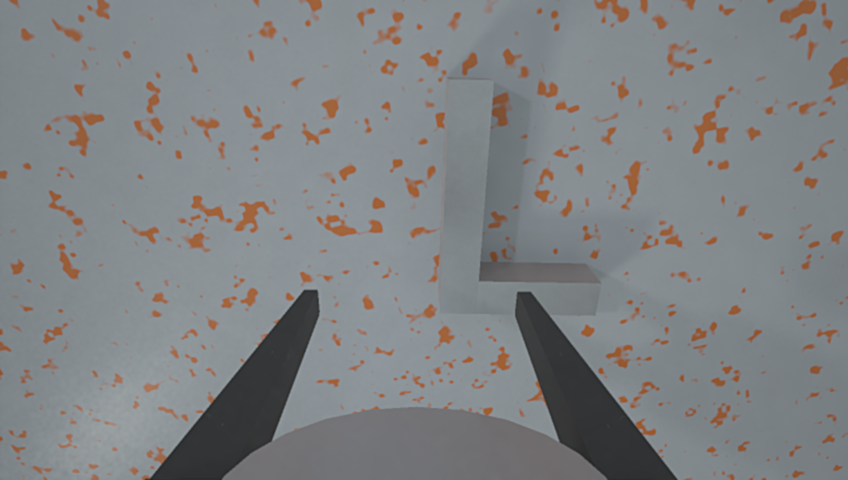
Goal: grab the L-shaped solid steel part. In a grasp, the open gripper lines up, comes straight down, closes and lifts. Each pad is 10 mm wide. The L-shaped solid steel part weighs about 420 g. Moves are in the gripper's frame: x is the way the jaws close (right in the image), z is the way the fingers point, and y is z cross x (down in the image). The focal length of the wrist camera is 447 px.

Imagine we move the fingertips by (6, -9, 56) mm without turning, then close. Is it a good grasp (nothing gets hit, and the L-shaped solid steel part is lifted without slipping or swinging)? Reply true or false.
true

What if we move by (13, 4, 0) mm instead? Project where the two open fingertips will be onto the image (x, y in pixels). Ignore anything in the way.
(358, 312) and (552, 314)

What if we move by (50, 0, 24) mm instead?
(463, 270) and (633, 272)

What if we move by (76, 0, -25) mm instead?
(574, 348) and (804, 350)

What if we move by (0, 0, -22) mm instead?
(302, 340) and (531, 342)
